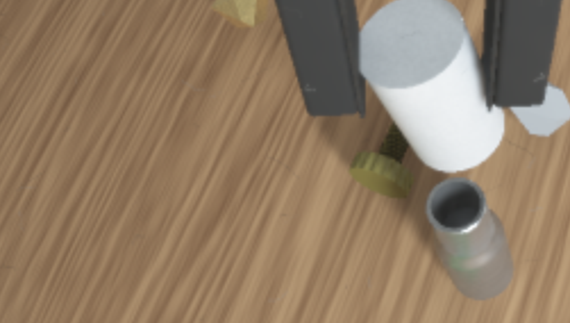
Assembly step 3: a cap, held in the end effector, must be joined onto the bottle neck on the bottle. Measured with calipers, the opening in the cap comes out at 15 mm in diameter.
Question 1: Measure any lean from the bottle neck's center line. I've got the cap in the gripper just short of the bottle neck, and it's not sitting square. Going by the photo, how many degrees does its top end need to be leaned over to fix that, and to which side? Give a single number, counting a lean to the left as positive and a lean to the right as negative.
-5.4°
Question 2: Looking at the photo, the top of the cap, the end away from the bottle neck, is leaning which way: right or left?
left
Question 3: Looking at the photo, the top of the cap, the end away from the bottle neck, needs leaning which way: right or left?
right
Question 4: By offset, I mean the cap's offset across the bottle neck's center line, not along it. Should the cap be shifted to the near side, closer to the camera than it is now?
Yes
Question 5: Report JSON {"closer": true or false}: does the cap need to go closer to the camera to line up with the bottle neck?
{"closer": true}
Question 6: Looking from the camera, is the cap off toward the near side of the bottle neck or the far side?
Far side
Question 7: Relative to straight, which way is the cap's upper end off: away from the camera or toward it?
Its upper end is off away from the camera.
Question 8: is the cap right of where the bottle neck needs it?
yes
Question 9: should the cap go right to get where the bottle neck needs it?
no
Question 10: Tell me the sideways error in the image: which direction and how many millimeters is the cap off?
Right, 6.1 mm
